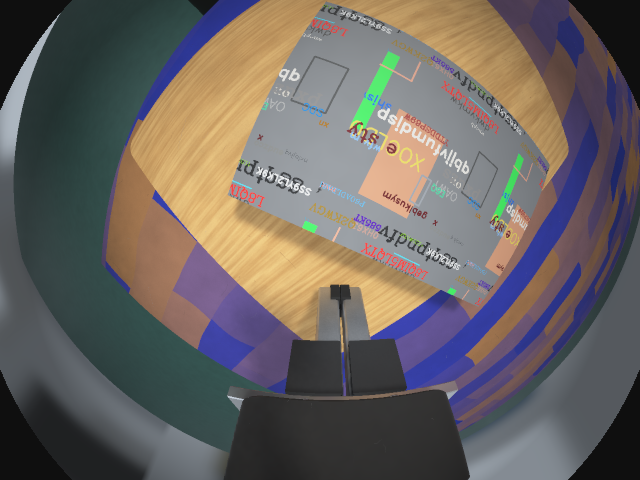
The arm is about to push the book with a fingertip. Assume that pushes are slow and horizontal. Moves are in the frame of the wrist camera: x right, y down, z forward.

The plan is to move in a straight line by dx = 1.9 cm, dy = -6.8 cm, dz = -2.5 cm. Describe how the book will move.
It slides, and turns clockwise by about 10° (seen from above).

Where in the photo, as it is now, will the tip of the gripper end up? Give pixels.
(374, 190)

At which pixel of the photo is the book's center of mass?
(429, 163)

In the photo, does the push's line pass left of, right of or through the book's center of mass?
Left of it

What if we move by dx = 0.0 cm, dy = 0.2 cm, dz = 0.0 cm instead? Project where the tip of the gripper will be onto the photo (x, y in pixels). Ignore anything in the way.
(339, 297)

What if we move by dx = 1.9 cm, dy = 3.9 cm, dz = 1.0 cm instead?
(360, 337)

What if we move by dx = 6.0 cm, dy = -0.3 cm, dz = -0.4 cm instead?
(419, 287)
